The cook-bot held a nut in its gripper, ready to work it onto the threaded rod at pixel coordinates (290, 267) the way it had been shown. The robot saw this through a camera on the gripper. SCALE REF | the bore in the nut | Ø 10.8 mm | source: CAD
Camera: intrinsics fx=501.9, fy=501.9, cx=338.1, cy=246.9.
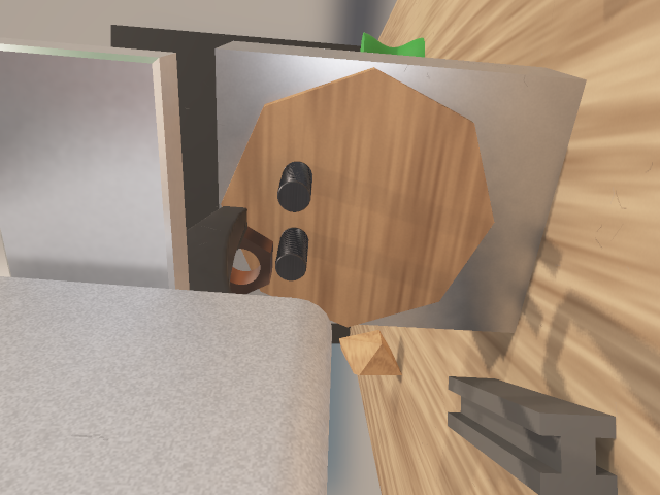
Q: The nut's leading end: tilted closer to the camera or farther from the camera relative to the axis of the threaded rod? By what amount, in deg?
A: farther, 3 deg
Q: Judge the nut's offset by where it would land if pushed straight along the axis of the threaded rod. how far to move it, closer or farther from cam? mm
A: farther, 6 mm
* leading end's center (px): [244, 254]
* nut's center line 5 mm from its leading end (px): [242, 261]
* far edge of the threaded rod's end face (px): [287, 280]
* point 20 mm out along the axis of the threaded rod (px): [286, 302]
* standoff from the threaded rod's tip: 8 mm
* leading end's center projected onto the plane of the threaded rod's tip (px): [248, 242]
